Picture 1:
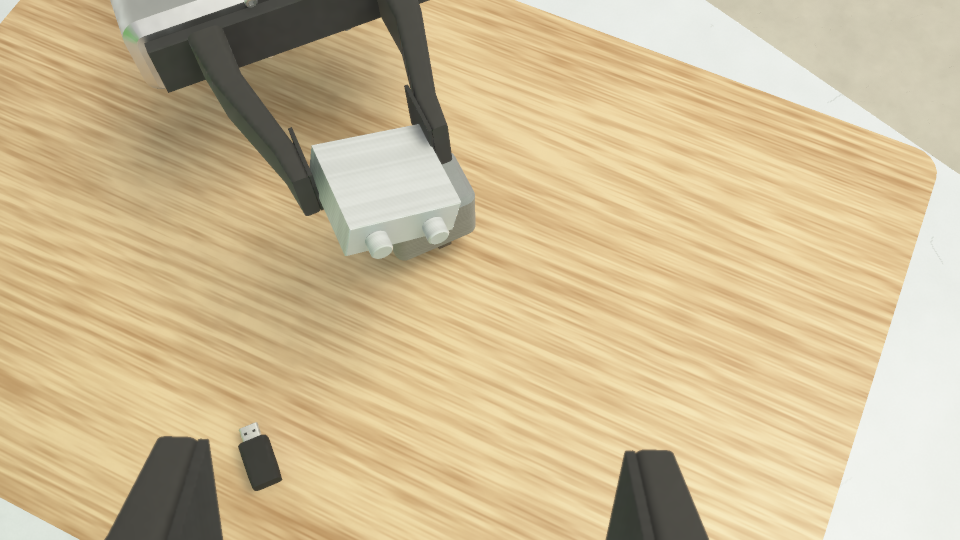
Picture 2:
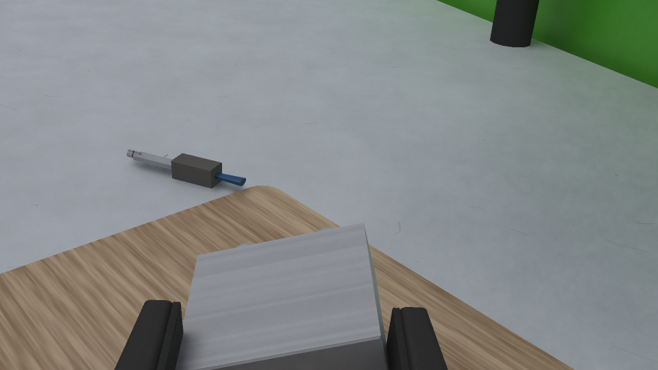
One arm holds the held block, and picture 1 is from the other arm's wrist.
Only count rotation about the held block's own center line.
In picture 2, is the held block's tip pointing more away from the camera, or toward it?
away
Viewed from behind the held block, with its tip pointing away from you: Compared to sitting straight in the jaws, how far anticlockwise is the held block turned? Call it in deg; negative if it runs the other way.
16
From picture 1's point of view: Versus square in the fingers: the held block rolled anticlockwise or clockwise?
clockwise
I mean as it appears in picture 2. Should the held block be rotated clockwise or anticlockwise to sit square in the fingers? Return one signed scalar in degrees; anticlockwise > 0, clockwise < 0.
-16
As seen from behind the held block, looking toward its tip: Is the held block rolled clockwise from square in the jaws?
no
